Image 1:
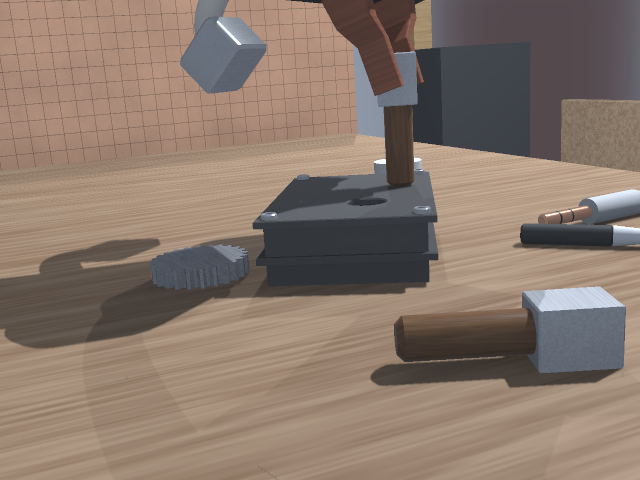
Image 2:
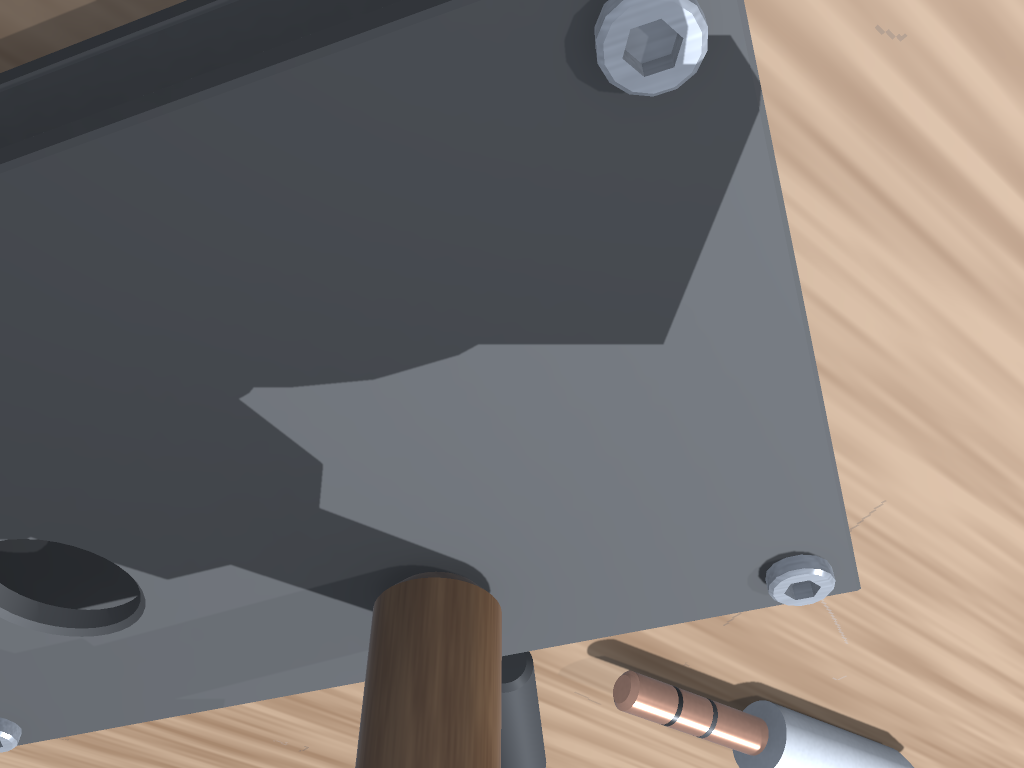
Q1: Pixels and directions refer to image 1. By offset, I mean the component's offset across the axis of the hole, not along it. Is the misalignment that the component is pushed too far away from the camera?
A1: Yes
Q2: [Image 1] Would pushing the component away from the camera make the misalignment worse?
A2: Yes
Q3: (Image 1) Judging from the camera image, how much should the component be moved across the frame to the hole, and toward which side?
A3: 15.2 mm toward the left
